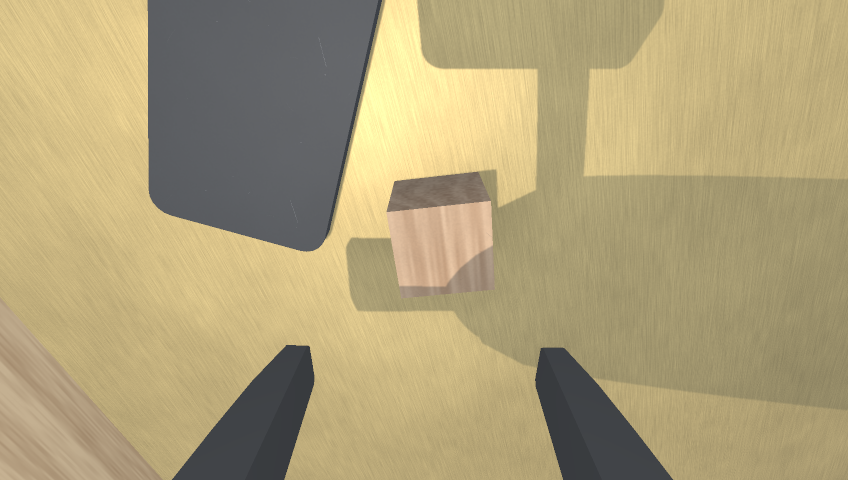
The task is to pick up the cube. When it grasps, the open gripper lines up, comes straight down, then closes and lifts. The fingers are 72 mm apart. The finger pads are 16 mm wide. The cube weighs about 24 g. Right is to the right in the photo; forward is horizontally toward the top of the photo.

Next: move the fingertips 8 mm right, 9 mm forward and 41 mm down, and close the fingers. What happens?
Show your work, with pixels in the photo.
Open fingertips: (355, 271) and (533, 272)
Their height above the table: 18 mm
Way in: clear.
The fingers overlap it by 16 mm from their tips.
Width at the pads: 35 mm
Once gripped, the pads press on it head-on.
Weight: about 24 g
Center of mass: (441, 232), 15 mm horizontally from the middle of where it's gripped
The pads can hold that.
Answer: It's held firmly, and lifts cleanly.
